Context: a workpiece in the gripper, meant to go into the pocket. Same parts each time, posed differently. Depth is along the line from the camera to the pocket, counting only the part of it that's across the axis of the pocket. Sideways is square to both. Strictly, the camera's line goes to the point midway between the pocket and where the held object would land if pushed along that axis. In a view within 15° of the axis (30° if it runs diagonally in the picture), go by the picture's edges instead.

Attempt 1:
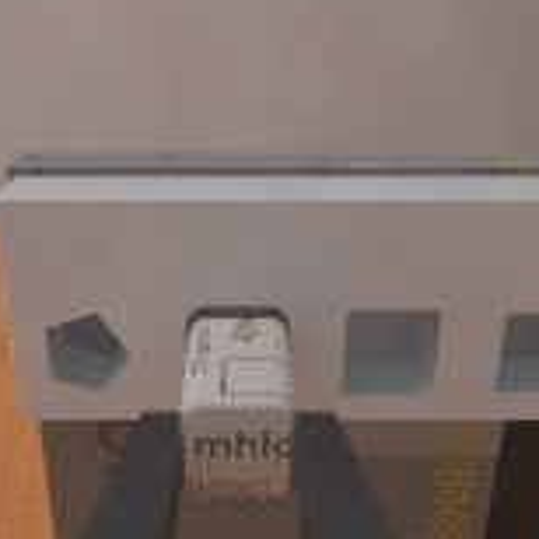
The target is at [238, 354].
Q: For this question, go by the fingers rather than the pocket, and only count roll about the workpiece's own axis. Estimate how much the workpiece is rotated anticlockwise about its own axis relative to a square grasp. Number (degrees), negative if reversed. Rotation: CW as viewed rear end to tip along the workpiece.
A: 0
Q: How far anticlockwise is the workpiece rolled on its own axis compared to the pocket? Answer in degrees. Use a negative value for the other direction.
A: 0
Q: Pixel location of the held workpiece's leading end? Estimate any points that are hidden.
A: [238, 360]
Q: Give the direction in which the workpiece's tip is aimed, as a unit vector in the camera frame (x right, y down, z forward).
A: [0.00, -0.49, 0.87]

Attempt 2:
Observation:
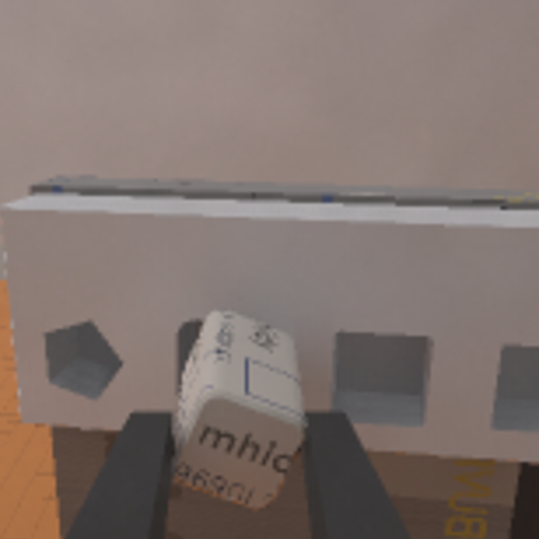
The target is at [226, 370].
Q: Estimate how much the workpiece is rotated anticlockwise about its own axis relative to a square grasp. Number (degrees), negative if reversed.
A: -23
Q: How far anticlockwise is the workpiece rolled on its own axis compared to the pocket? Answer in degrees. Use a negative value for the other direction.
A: -23
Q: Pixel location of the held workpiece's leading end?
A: [237, 360]
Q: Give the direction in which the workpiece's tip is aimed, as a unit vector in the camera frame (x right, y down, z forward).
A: [0.00, -0.49, 0.87]

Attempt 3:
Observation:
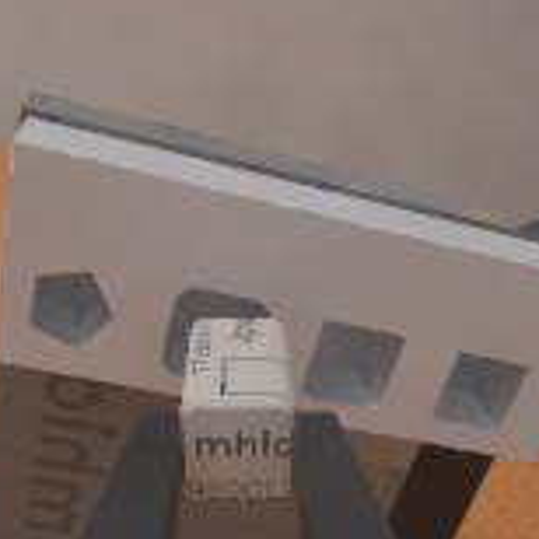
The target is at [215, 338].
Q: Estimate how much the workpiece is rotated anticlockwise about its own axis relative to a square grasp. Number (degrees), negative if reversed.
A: 0
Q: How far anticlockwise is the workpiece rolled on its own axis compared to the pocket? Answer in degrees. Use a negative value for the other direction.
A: 15
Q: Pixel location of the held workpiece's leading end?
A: [238, 360]
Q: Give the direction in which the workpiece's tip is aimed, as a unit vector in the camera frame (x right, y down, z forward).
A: [0.00, -0.49, 0.87]

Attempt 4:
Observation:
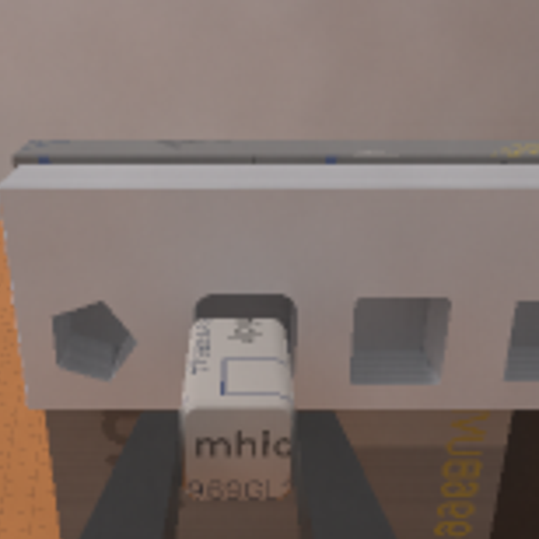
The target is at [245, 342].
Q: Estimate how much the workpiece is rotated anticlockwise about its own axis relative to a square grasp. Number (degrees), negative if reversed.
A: 0
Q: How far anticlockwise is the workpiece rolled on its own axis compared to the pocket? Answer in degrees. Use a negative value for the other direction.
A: 0
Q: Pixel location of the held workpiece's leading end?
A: [237, 360]
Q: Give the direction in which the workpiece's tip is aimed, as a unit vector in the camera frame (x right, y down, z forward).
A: [0.00, -0.49, 0.87]

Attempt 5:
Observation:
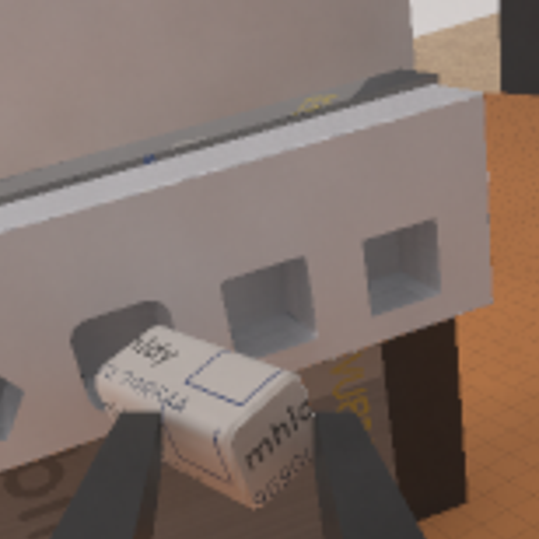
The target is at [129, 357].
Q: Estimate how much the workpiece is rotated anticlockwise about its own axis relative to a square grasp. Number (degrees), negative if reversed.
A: 23
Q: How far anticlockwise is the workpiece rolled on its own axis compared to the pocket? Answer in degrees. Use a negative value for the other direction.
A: 10
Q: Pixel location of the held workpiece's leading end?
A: [142, 383]
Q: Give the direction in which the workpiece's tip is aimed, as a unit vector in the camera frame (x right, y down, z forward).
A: [-0.68, -0.30, 0.67]

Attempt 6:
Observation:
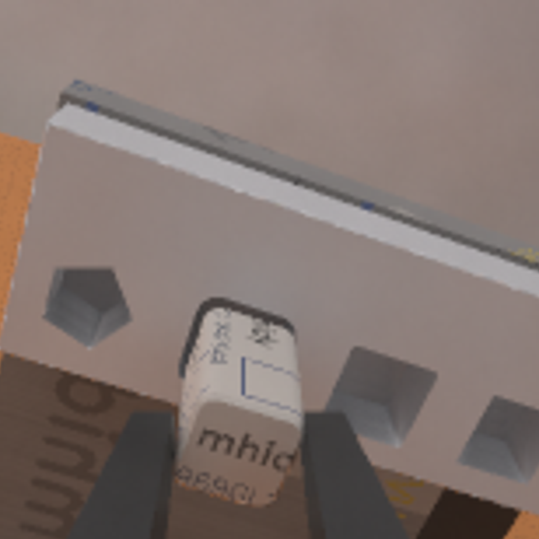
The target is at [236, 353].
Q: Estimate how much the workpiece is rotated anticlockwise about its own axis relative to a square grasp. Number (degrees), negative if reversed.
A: -19
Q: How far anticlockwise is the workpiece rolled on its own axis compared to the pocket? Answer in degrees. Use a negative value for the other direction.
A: 0
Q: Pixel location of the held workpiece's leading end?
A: [239, 358]
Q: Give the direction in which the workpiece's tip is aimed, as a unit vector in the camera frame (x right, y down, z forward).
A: [0.01, -0.50, 0.86]

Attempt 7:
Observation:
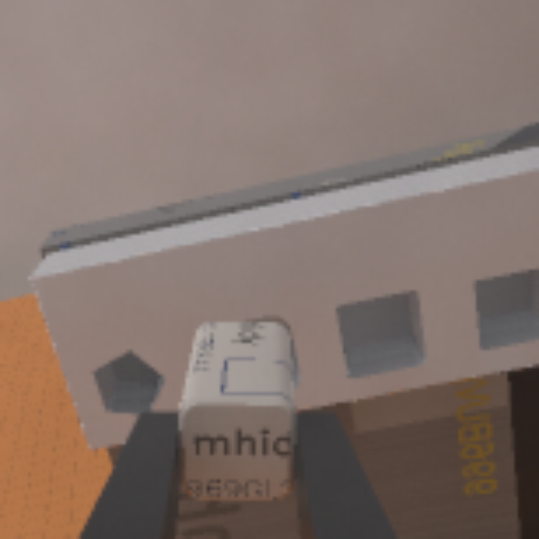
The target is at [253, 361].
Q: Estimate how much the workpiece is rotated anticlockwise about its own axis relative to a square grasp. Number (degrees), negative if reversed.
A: 0
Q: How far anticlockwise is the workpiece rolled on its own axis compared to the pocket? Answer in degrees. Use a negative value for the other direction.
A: -12
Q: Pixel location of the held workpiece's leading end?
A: [242, 364]
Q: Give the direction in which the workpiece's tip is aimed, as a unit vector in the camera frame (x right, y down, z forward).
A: [0.03, -0.46, 0.89]

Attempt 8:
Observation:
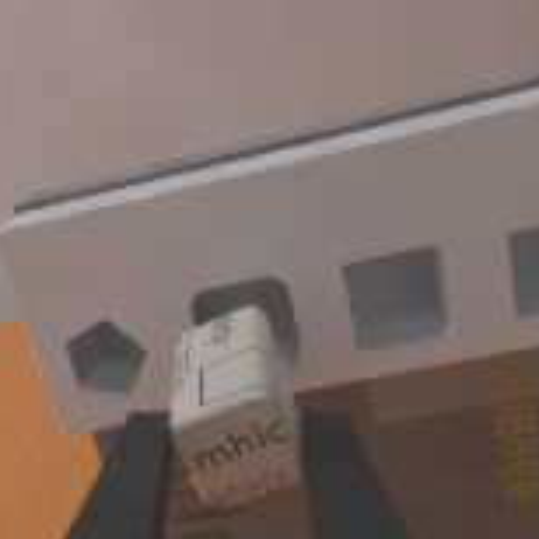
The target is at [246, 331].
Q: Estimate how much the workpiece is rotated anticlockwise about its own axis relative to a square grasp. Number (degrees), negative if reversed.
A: 24
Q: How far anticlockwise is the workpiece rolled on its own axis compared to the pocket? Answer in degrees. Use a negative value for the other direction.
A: 10
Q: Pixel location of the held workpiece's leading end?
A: [234, 358]
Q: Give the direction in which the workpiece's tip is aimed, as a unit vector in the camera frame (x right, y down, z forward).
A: [-0.02, -0.50, 0.86]
